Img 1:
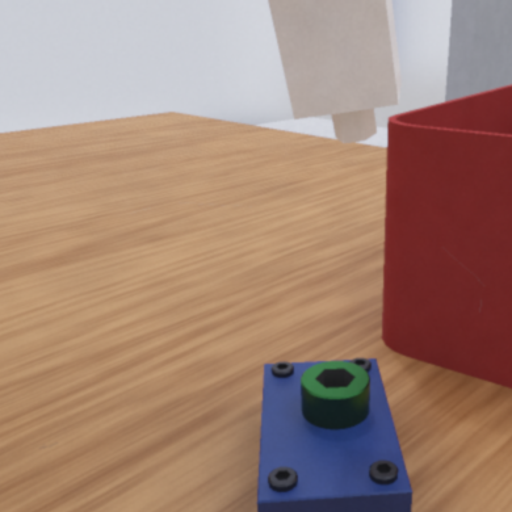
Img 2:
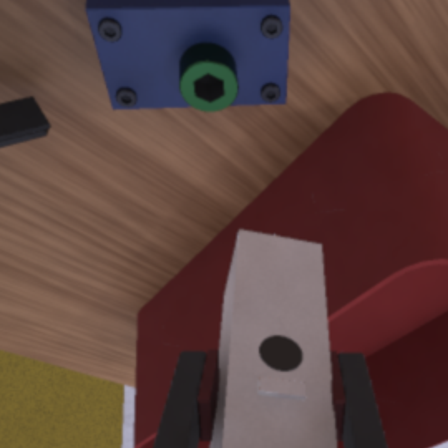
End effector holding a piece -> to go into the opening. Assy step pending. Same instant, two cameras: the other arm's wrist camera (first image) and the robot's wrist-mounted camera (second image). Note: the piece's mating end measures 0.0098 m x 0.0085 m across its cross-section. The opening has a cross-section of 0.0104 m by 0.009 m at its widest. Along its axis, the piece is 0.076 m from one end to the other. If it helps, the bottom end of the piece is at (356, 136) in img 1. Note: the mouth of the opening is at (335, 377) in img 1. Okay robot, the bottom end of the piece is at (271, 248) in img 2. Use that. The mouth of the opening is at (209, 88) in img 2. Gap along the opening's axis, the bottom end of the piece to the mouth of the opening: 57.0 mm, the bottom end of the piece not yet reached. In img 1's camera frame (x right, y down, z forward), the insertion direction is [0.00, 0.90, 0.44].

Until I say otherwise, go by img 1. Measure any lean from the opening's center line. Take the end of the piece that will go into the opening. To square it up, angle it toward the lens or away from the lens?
Toward the lens
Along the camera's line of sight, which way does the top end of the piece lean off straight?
Toward the camera
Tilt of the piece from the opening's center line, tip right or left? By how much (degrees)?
Right, 10 deg
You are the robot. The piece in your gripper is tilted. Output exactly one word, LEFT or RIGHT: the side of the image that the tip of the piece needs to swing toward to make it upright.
LEFT
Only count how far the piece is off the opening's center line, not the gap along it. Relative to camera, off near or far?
Far
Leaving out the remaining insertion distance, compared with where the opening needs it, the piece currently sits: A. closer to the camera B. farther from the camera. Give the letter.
B
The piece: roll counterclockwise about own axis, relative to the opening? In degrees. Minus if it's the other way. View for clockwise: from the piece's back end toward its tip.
-12
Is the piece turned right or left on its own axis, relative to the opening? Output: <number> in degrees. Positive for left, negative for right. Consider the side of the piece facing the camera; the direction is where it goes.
+12
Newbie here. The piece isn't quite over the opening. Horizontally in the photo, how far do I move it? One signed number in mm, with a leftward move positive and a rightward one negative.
+5 mm
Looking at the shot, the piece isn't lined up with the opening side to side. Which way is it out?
Right
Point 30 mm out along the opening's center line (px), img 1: (334, 267)
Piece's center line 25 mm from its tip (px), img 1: (336, 18)
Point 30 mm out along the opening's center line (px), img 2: (213, 158)
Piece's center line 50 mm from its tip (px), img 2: (268, 414)
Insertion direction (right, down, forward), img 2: [-0.12, -0.85, 0.52]
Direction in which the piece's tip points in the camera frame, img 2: [-0.02, -0.74, 0.67]
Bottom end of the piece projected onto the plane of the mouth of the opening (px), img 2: (253, 105)
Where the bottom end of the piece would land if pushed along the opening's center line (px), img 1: (355, 350)
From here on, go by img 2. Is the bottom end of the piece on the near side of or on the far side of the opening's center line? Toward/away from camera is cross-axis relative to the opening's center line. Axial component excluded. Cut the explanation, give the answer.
Far side
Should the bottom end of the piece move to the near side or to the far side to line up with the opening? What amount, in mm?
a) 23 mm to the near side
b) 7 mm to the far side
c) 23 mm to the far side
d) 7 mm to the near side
d
